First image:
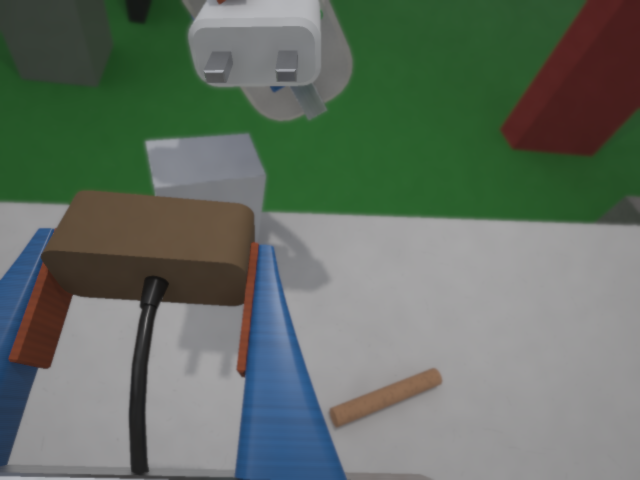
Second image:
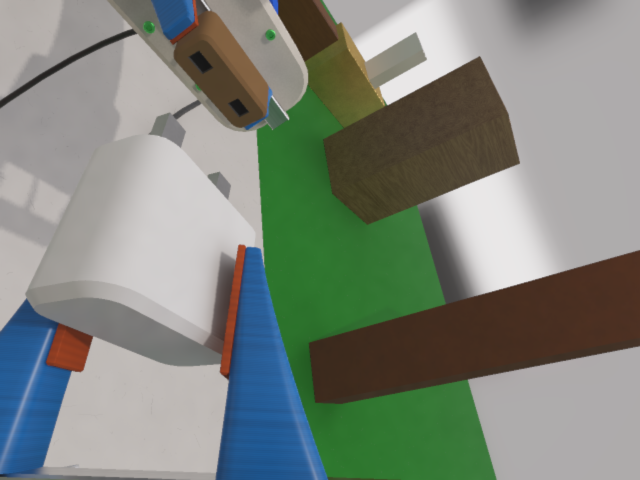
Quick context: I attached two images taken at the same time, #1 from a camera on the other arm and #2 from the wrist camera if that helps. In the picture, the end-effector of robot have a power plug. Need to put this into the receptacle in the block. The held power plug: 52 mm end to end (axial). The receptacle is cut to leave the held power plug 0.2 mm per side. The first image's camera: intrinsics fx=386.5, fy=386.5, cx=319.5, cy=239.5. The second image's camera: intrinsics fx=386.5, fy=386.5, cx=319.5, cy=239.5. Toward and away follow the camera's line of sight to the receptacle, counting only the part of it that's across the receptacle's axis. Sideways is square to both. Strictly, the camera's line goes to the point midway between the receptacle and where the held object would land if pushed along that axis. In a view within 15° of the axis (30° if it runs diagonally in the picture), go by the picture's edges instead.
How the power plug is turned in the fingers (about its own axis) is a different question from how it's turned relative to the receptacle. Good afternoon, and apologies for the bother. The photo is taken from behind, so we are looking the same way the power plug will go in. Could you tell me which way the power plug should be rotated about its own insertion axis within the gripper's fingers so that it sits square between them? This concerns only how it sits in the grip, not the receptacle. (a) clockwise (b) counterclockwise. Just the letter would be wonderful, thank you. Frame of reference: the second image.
a
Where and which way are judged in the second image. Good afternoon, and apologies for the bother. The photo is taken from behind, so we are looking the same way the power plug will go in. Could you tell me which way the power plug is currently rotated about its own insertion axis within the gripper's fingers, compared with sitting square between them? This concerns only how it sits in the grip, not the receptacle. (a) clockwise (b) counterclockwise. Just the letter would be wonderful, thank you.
b
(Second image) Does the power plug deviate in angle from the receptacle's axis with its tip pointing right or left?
Right
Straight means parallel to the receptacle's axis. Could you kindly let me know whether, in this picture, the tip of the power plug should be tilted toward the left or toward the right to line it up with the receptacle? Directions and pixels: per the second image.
The tip should be tilted toward the left.
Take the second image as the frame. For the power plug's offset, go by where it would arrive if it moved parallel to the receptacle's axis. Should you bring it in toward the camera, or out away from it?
Out away from it
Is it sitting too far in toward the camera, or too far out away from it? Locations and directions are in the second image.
Too far in toward the camera
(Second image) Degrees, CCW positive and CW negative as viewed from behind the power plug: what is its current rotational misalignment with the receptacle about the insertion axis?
-8°
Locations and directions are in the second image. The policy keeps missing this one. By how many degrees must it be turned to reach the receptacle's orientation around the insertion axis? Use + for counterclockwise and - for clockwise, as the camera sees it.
8°
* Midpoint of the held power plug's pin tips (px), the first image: [250, 76]
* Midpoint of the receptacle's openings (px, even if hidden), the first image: [176, 219]
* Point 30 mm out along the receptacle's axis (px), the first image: [201, 142]
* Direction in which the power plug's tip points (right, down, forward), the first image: [0.01, 0.73, -0.68]
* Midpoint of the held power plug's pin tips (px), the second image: [198, 153]
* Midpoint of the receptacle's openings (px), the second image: [220, 86]
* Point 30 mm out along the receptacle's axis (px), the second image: [210, 139]
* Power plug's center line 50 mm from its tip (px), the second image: [149, 329]
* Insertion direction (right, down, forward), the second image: [-0.03, -0.82, 0.56]
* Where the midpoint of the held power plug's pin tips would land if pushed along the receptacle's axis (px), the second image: [220, 48]
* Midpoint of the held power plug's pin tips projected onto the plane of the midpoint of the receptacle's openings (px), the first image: [223, 195]
